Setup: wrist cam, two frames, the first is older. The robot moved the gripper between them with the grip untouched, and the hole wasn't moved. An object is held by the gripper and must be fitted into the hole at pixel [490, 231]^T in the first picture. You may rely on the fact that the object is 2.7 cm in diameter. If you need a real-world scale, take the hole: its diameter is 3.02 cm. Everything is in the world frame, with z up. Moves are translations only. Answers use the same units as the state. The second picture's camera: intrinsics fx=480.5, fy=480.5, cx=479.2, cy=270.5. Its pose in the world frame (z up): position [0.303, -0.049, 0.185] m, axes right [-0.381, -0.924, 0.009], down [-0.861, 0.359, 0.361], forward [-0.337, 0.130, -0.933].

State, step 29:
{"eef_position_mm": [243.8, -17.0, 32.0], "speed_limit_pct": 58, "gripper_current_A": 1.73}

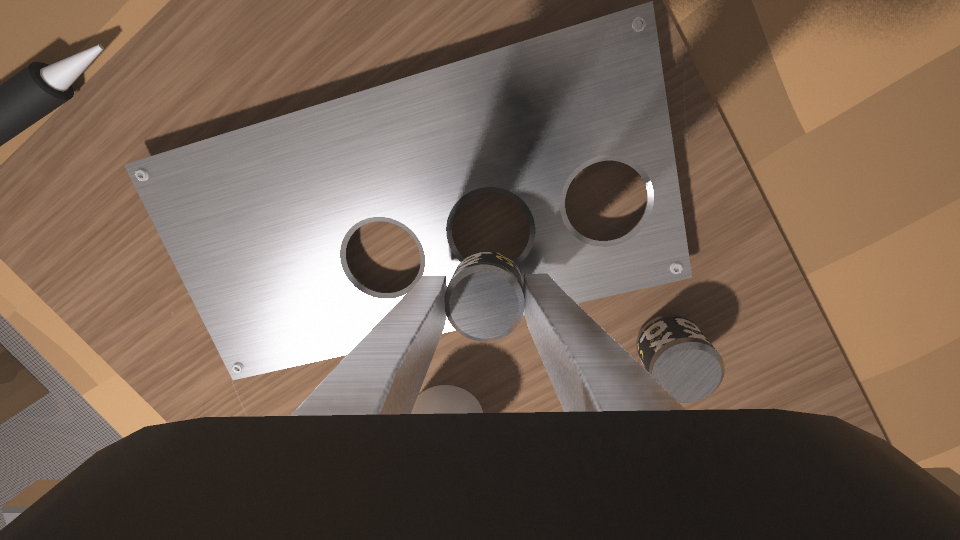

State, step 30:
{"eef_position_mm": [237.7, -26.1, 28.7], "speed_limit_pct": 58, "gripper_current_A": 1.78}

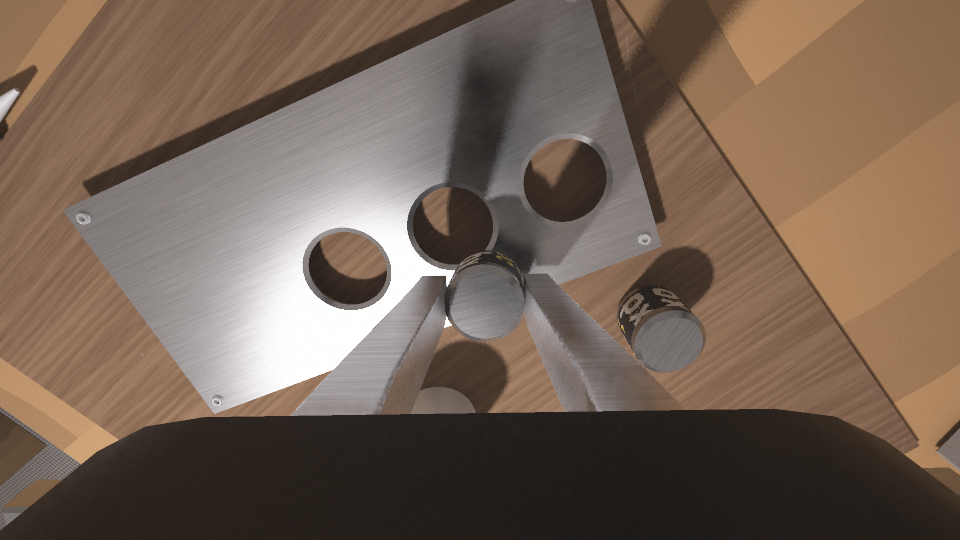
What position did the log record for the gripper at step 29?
[243.8, -17.0, 32.0]
